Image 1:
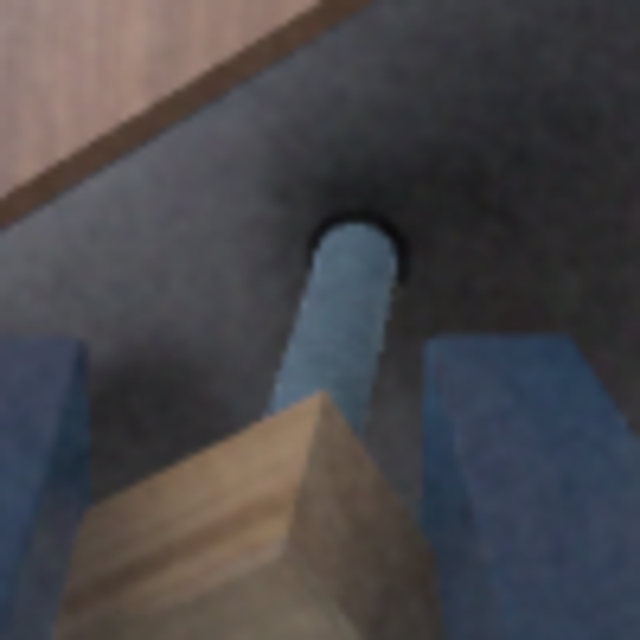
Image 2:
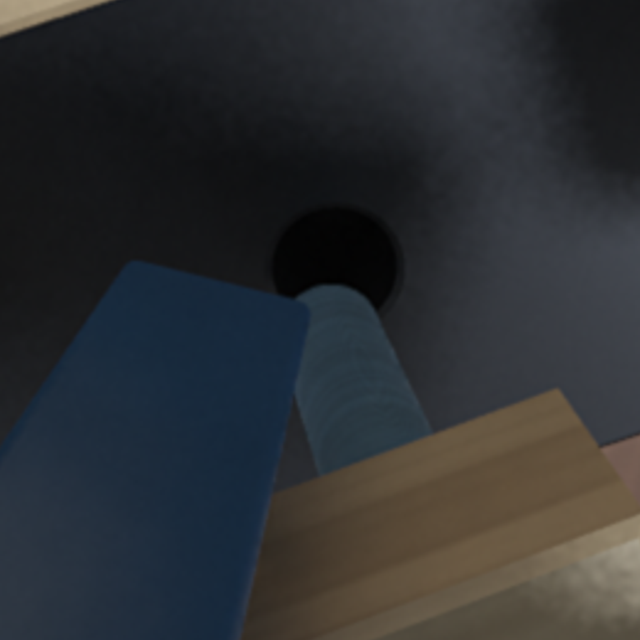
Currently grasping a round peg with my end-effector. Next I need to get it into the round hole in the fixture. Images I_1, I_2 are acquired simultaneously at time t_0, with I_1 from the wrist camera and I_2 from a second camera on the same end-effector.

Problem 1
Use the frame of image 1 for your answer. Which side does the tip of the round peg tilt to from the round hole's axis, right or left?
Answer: Right
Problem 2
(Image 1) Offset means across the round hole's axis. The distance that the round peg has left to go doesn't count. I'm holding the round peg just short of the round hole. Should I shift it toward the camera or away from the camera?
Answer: I should shift it away from the camera.
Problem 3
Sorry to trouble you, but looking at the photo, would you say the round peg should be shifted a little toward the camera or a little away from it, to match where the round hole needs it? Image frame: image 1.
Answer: away
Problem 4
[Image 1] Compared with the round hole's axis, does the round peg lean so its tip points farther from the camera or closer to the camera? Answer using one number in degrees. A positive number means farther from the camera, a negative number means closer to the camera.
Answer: -5.2
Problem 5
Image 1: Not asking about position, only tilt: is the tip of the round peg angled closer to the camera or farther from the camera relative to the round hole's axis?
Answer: Closer
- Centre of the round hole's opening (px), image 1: (358, 260)
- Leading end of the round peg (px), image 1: (356, 261)
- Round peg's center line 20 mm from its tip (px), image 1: (324, 386)
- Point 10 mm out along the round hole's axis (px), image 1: (354, 303)
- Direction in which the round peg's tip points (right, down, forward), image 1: [0.14, -0.26, 0.95]
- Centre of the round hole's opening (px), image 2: (334, 270)
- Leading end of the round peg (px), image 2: (329, 334)
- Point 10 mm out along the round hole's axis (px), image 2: (339, 328)
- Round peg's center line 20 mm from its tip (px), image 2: (374, 450)
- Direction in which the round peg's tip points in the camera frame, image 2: [-0.16, -0.12, 0.98]
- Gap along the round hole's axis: 6 mm
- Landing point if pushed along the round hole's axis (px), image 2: (327, 298)
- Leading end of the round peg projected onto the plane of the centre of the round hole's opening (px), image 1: (358, 237)
